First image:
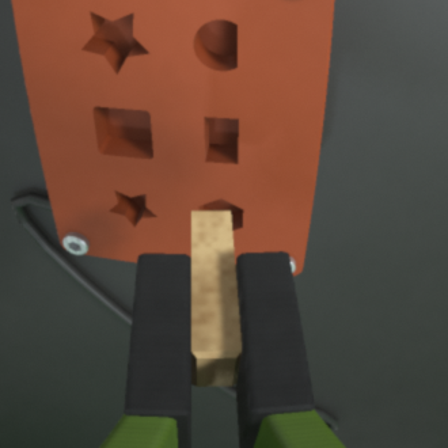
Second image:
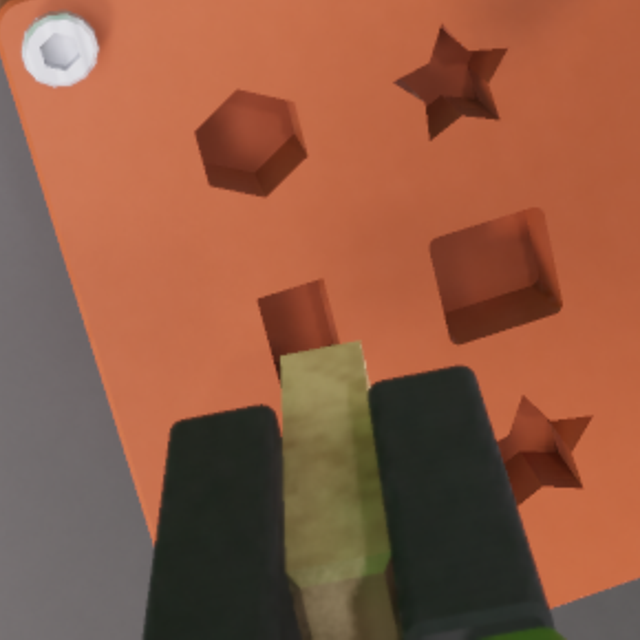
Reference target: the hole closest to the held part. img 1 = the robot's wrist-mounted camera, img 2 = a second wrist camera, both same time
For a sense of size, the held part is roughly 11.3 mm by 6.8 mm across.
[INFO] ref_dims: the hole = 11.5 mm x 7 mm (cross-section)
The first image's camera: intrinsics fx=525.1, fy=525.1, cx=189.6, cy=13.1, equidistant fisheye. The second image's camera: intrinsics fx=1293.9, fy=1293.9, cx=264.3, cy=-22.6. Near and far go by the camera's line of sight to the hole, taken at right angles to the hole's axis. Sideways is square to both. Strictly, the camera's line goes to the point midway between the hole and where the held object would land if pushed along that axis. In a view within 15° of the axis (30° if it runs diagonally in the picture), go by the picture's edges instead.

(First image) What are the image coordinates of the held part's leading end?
(210, 229)

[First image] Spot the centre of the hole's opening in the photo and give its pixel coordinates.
(221, 141)

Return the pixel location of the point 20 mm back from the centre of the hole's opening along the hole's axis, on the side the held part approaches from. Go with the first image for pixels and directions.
(208, 205)

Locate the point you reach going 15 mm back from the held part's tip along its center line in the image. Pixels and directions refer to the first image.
(212, 296)

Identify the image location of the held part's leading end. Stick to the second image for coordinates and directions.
(333, 403)

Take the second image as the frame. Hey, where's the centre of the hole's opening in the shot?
(303, 338)

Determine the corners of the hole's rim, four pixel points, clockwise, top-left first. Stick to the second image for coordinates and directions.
(256, 298), (323, 277), (348, 376), (283, 397)

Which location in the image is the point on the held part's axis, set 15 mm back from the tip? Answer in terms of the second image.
(343, 510)

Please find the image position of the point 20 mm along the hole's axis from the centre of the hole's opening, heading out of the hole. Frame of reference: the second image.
(349, 449)

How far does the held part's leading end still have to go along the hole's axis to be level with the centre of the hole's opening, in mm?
20.7 mm

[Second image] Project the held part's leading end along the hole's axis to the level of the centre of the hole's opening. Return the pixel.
(287, 294)

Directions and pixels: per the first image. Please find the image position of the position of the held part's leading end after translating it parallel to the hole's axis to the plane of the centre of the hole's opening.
(223, 161)

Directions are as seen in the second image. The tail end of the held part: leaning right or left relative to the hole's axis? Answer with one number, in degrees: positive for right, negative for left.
-9

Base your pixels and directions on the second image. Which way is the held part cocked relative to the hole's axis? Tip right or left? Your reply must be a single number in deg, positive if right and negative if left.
+9

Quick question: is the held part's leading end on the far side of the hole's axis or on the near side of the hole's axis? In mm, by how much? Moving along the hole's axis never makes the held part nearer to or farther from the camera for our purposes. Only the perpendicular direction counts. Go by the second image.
5.3 mm to the near side

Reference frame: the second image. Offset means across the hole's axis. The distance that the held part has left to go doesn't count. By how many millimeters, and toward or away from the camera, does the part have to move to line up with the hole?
5.3 mm away from the camera.

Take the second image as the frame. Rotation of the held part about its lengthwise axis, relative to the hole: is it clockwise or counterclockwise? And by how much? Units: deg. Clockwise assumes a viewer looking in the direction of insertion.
2° clockwise

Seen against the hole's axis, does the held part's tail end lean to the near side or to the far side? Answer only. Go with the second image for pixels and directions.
Near side
